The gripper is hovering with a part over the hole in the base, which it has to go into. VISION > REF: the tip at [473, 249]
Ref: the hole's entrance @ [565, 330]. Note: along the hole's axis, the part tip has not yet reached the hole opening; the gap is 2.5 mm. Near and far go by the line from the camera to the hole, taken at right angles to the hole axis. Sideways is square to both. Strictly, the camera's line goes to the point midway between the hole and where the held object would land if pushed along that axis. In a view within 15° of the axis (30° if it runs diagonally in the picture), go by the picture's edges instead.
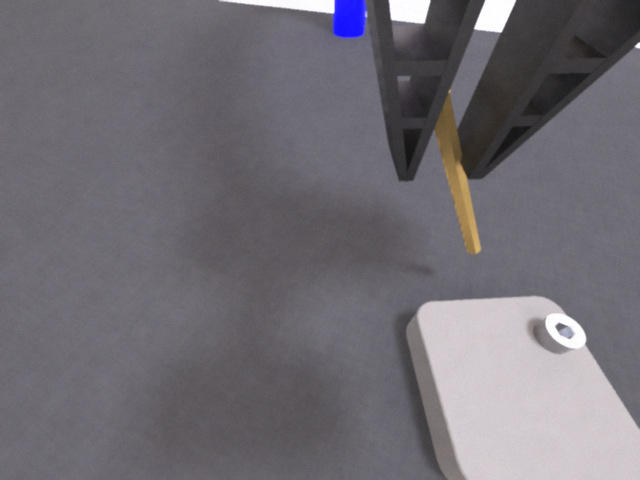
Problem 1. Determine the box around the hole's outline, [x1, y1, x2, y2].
[555, 322, 575, 338]

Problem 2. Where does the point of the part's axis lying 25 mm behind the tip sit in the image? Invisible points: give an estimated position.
[465, 216]

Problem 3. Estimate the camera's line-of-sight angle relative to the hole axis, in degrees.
44

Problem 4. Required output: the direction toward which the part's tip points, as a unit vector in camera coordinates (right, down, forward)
[0.50, 0.55, 0.67]

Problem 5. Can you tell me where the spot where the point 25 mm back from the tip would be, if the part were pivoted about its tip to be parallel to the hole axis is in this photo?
[502, 211]

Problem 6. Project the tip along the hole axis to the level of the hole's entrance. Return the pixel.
[471, 252]

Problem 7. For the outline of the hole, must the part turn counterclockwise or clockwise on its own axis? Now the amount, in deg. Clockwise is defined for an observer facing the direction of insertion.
1° counterclockwise

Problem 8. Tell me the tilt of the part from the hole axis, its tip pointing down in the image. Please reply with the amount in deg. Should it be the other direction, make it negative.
17

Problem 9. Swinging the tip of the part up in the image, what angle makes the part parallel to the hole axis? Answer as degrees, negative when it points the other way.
17

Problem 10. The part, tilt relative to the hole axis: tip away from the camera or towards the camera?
Away

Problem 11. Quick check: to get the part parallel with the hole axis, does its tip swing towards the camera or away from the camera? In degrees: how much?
25° towards
